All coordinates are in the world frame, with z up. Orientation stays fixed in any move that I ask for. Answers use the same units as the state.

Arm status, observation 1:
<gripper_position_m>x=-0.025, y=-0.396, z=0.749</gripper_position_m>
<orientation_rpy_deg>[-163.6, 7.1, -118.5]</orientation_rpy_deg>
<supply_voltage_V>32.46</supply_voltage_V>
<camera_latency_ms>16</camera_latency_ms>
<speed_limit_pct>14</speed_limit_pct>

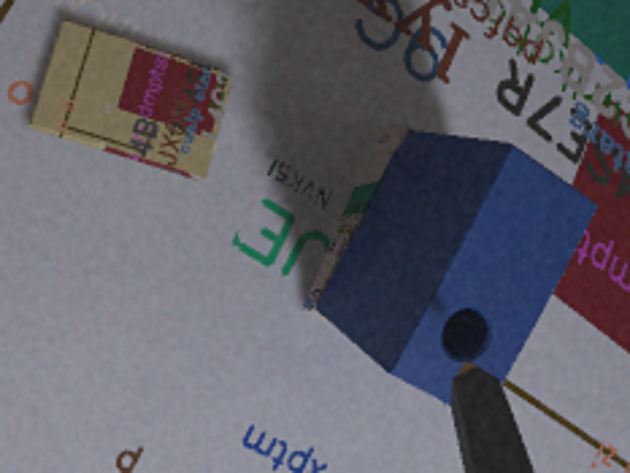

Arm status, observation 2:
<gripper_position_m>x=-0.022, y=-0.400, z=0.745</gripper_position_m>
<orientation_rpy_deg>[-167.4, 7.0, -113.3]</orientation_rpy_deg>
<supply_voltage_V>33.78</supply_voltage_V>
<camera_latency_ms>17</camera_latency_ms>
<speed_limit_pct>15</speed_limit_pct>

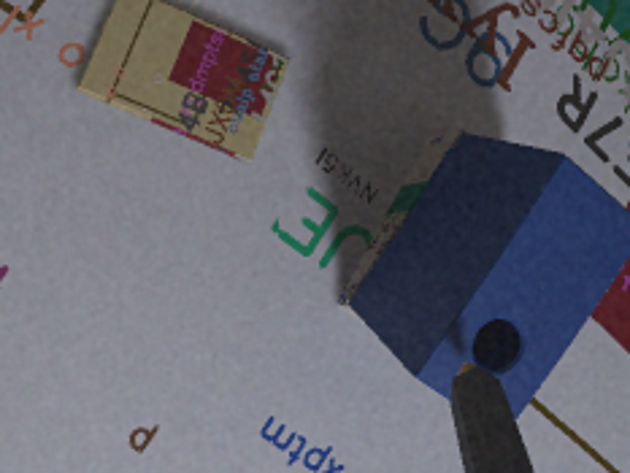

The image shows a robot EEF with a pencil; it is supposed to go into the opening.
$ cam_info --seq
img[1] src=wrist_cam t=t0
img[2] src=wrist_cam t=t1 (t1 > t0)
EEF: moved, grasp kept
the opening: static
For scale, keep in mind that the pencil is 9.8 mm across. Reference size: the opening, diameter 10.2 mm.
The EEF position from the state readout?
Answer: x=-0.022, y=-0.400, z=0.745
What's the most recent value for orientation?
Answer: [-167.4, 7.0, -113.3]
